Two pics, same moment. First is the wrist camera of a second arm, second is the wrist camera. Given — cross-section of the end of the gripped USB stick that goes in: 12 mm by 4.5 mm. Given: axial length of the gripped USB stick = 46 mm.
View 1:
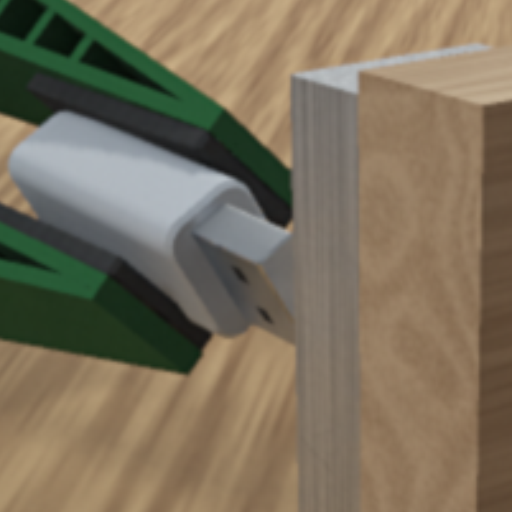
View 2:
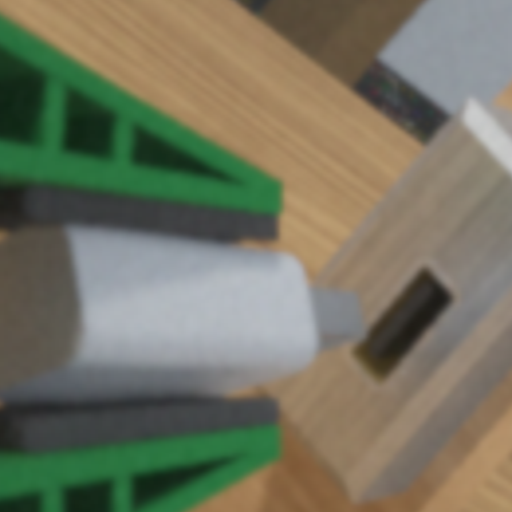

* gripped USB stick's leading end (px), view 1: (303, 296)
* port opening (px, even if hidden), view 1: (356, 298)
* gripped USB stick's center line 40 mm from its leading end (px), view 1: (94, 194)
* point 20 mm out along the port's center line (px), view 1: (227, 245)
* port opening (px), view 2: (401, 325)
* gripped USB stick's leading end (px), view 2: (310, 331)
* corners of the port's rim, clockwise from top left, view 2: (425, 262), (457, 298), (379, 388), (348, 352)
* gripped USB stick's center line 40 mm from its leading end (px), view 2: (53, 315)
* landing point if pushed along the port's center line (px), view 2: (364, 330)
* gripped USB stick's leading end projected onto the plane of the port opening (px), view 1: (382, 329)
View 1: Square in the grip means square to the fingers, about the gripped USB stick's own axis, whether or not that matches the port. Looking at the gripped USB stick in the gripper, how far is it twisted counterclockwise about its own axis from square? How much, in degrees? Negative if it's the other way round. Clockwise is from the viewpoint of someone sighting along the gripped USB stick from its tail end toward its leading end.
15
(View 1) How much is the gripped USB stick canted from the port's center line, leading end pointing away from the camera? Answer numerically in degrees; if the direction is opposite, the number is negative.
-1
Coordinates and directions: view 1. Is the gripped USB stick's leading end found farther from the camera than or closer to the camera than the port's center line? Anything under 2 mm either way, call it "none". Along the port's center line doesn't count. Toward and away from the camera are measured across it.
farther
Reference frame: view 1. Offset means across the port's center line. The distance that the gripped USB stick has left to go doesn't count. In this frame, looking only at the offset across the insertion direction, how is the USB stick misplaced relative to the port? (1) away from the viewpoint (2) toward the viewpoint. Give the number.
1
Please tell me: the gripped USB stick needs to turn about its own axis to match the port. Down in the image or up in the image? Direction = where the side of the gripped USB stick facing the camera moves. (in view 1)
up
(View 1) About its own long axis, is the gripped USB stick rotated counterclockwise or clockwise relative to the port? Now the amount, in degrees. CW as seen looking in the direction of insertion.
clockwise, 31°
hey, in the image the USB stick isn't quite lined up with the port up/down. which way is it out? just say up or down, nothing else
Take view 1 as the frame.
down
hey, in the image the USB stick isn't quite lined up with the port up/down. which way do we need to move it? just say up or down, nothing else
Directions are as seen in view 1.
up
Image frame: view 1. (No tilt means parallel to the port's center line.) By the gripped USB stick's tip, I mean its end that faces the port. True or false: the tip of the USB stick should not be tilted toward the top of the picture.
False
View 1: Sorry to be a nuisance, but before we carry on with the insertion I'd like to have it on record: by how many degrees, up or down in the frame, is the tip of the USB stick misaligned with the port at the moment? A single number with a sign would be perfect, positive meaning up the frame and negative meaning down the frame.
-2°
